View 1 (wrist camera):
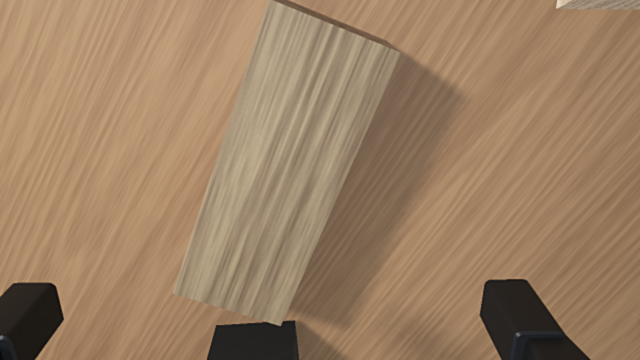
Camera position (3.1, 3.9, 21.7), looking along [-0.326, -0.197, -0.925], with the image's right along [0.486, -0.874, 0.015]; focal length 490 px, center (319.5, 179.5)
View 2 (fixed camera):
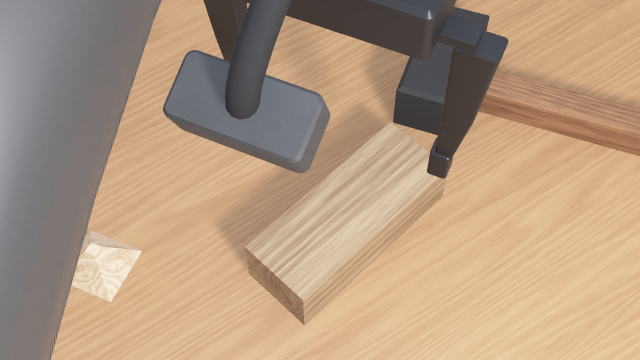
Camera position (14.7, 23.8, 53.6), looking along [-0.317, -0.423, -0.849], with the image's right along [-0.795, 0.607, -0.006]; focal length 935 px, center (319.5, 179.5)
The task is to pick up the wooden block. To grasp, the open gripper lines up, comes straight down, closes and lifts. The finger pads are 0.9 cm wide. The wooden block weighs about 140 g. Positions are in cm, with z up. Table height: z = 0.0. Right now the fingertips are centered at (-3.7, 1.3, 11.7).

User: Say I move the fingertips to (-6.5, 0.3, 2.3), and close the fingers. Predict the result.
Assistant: It's held firmly, and lifts cleanly.

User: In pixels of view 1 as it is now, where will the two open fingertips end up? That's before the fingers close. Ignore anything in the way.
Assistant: (164, 227) and (394, 226)

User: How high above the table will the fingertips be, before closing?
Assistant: 2.3 cm
